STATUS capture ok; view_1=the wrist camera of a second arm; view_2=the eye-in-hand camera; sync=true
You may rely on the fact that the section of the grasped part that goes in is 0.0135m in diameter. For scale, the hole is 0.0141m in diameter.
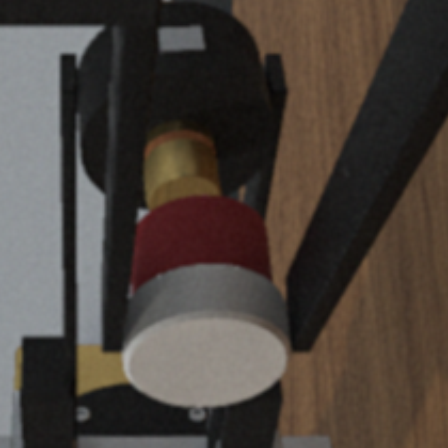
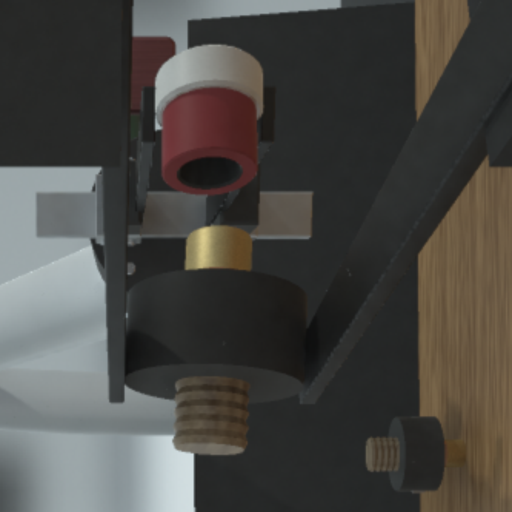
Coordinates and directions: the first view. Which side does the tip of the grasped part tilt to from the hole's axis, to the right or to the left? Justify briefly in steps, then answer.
Tip at (184, 201)
30 mm back along its center line: (168, 82)
If it were straight, that would be at (176, 85)
The difference has a component of 8.0 px to the left
At about 5.15 px/mm, that's 8.0 / 5.15 = 1.6 mm
Its back end leans asin(1.6 / 30) = 3° that way, so its tip points to the right
Answer: right

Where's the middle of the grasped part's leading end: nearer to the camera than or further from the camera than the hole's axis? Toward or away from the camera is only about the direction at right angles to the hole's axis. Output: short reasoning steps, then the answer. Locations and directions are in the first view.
Tip at (184, 201), hole at (198, 240)
Gap along the axis ≈ 22.7 mm
Pushed straight in, it lands at (190, 300)
Its miss has a component of 59.0 px further from the camera
Scale that way ≈ 3.82 px/mm
Offset = 59.0 / 3.82 = 15.4 mm
Answer: further

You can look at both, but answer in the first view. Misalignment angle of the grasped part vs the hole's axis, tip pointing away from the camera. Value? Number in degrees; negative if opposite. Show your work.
Tip at (184, 201)
30 mm back along its center line: (168, 82)
If it were straight, that would be at (176, 85)
The difference has a component of 3.3 px nearer to the camera
At about 3.99 px/mm, that's 3.3 / 3.99 = 0.8 mm
Its back end leans asin(0.8 / 30) = 2° that way, so its tip points further from the camera
Answer: 2
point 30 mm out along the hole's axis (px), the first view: (189, 106)
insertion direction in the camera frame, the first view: [0.00, 0.87, -0.50]
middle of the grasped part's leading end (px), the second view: (219, 238)
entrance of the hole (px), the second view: (209, 173)
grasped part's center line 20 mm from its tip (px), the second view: (214, 332)
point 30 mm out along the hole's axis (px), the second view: (210, 298)
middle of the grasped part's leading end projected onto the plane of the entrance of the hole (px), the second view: (218, 136)

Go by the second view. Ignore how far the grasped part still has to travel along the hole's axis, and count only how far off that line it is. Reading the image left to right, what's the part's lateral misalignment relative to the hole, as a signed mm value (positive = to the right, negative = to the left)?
+2.0 mm
